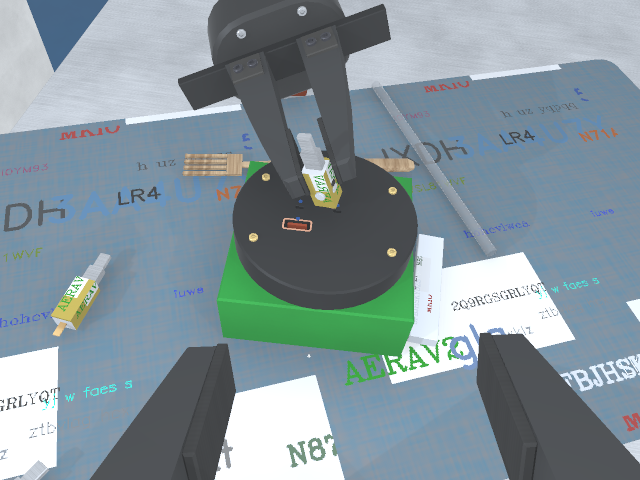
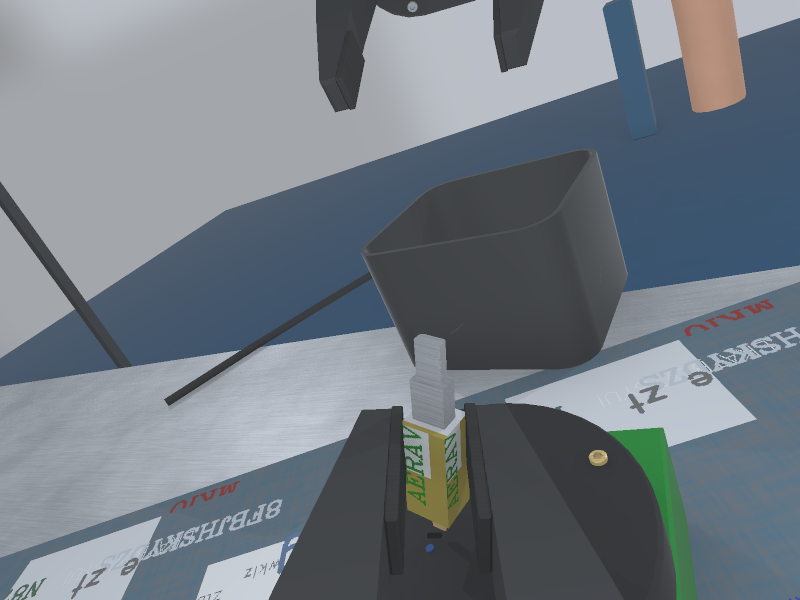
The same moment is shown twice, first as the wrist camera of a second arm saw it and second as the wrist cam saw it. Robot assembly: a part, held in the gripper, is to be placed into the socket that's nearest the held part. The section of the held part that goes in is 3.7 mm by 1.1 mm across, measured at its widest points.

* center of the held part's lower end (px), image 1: (332, 207)
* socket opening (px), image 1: (336, 211)
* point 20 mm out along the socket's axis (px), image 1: (340, 184)
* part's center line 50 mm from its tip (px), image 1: (305, 139)
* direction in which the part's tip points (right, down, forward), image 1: [0.25, 0.54, 0.81]
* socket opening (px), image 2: (434, 535)
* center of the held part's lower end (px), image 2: (440, 527)
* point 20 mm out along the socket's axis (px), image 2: (403, 477)
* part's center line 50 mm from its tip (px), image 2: (429, 348)
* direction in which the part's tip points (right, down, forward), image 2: [0.07, 0.90, 0.43]
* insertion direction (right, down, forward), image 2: [0.38, 0.84, 0.39]
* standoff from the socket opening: 3 mm
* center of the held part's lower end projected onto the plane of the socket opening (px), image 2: (444, 534)
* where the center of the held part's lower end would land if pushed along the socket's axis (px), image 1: (331, 211)

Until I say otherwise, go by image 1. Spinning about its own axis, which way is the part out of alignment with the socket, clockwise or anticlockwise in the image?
It's out clockwise.

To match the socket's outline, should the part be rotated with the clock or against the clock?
against

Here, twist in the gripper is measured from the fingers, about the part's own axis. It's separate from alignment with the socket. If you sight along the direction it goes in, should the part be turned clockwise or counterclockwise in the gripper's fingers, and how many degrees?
Counterclockwise, 32 degrees

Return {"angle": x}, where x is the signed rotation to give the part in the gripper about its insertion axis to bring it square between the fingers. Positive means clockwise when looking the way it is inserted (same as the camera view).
{"angle": -32}

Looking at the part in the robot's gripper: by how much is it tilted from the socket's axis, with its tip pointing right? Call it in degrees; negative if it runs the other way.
17

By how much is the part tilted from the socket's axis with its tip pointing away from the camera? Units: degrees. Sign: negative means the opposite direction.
6

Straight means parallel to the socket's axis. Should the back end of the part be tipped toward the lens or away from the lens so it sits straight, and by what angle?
Away from the lens, 6°

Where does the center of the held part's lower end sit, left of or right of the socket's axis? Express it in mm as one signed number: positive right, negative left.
-3

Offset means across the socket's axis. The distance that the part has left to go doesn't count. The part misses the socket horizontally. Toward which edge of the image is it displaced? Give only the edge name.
left
